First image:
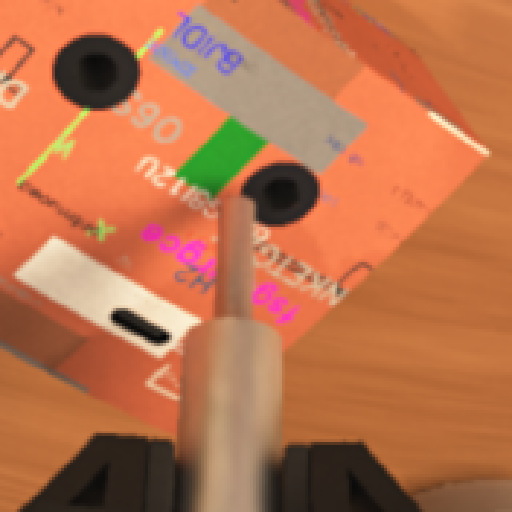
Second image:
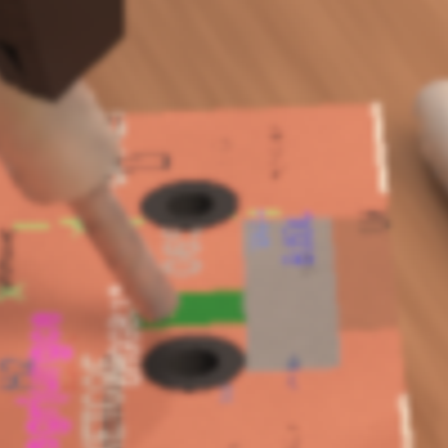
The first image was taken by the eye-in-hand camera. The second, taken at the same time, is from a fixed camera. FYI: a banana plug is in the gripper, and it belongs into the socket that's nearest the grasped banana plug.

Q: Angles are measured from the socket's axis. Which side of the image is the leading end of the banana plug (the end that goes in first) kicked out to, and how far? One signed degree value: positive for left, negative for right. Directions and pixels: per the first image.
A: -14°
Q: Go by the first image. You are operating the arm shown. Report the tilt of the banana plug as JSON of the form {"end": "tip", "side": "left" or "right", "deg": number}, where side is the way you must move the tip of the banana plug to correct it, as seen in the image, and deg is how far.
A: {"end": "tip", "side": "left", "deg": 14}
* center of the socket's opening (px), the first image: [280, 194]
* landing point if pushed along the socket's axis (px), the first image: [233, 189]
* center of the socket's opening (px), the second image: [193, 363]
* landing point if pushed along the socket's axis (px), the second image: [164, 334]
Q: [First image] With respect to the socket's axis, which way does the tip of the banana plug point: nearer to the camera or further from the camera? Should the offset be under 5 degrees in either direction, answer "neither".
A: nearer
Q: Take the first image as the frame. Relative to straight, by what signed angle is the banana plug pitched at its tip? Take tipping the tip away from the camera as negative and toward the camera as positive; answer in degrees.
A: +17°
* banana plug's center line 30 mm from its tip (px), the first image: [229, 444]
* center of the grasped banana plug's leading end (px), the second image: [162, 310]
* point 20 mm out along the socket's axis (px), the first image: [317, 301]
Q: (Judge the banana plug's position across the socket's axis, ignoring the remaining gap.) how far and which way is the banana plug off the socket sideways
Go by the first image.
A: 5 mm left
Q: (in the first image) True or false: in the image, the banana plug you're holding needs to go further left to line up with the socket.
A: False
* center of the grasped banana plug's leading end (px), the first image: [237, 201]
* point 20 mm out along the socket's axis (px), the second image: [175, 173]
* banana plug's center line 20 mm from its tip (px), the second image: [59, 149]
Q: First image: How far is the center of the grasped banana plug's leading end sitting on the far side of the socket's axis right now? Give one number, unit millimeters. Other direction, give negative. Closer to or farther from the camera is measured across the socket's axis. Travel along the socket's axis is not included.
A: -3
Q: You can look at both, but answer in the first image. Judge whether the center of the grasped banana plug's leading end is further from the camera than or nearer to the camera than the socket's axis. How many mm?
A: nearer, 3 mm
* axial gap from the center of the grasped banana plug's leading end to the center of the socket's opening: 3 mm
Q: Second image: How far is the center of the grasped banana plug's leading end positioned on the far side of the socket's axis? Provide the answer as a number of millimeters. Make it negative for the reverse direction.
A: 5
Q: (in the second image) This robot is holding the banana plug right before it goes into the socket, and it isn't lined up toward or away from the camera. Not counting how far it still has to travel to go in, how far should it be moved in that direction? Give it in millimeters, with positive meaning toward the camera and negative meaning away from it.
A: +5 mm
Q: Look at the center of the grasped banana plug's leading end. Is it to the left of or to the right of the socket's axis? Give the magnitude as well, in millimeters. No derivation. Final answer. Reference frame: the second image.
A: left, 2 mm
